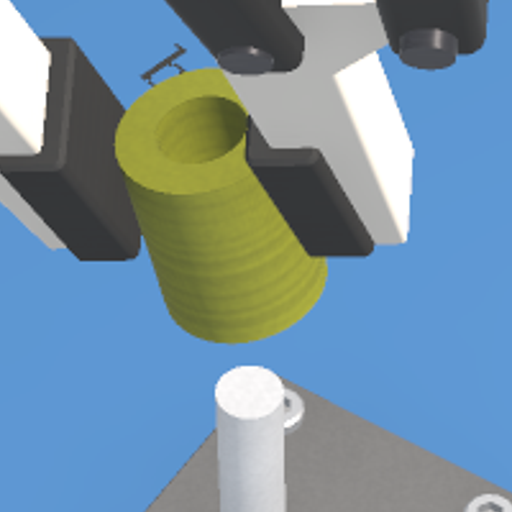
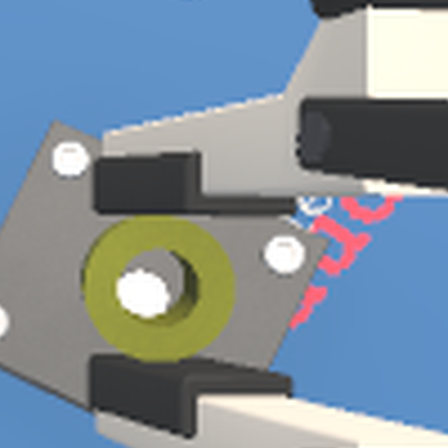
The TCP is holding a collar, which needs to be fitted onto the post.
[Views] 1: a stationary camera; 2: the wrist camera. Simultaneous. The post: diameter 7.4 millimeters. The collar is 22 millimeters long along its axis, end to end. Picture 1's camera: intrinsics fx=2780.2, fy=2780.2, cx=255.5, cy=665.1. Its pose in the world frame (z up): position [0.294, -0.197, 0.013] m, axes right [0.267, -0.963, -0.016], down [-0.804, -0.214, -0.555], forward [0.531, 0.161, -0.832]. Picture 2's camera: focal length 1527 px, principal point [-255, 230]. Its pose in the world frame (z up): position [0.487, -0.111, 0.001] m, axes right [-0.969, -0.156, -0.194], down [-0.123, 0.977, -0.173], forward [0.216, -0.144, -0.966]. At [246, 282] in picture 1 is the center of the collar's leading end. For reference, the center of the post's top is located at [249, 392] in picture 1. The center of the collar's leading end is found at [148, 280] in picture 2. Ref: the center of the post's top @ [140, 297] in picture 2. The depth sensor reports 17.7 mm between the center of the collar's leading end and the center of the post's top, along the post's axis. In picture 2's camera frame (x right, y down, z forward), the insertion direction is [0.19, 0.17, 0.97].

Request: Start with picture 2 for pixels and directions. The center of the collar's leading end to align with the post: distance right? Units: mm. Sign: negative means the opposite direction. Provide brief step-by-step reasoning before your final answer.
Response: Bottom at [148, 280], post at [140, 297]
Gap along the axis ≈ 17.7 mm
Pushed straight on, it lands at [140, 297]
Its miss has a component of 0.0 px right
Scale that way ≈ 7.26 px/mm
Offset = 0.0 / 7.26 = 0.0 mm
So: 0.0
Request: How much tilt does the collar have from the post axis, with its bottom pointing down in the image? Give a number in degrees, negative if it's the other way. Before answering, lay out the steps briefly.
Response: Bottom at [148, 280]
20 mm back along its center line: [157, 287]
If it were straight, that would be at [158, 256]
The difference has a component of 30.9 px down in the image
At about 8.39 px/mm, that's 30.9 / 8.39 = 3.7 mm
Its top leans asin(3.7 / 20) = 11° that way, so its bottom points up in the image
So: -11
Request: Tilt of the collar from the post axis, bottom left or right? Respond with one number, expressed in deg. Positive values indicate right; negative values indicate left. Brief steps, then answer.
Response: Bottom at [148, 280]
20 mm back along its center line: [157, 287]
If it were straight, that would be at [158, 256]
The difference has a component of 1.7 px left
At about 8.75 px/mm, that's 1.7 / 8.75 = 0.2 mm
Its top leans asin(0.2 / 20) = 1° that way, so its bottom points right
So: 1
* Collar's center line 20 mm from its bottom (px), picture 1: [204, 143]
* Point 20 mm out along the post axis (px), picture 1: [245, 267]
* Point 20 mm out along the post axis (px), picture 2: [149, 277]
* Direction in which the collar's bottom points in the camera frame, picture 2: [0.20, -0.01, 0.98]
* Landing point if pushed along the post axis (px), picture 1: [249, 392]
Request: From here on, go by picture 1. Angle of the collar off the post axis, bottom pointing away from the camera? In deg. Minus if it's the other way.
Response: -2
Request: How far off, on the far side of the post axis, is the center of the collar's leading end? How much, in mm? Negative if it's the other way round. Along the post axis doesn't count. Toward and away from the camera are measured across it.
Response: 0.0
